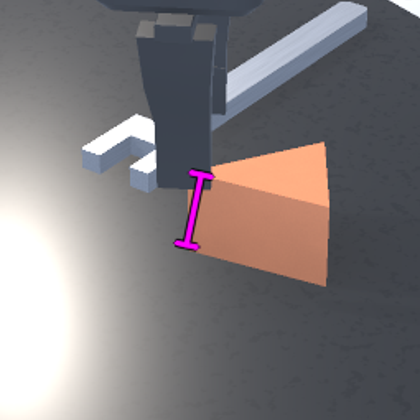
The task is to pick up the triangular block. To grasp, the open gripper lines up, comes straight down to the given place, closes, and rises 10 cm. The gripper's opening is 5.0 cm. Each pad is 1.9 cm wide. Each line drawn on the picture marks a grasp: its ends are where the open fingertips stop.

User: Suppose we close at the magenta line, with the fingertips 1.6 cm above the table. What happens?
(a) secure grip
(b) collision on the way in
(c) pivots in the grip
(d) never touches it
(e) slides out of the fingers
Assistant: a
